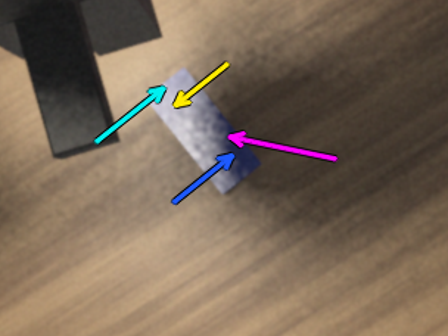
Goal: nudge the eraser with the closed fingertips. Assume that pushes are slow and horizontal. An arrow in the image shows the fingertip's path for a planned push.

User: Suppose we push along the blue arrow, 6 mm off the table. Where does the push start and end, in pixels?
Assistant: From [174, 201] to [231, 155]

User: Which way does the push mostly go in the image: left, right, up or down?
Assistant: right

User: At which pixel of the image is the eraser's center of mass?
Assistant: [204, 131]

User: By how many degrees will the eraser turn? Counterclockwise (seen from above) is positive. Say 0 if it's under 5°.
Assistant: 42
